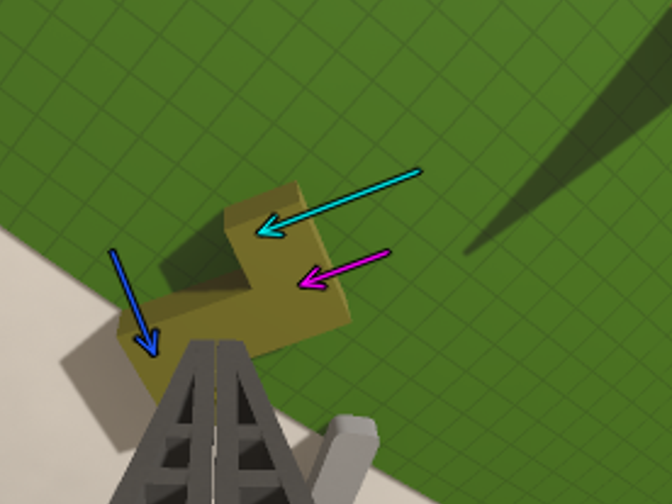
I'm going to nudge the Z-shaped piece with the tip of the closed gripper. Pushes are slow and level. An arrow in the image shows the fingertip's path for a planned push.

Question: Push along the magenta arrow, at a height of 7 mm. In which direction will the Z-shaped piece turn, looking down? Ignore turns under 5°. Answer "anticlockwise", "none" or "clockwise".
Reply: none
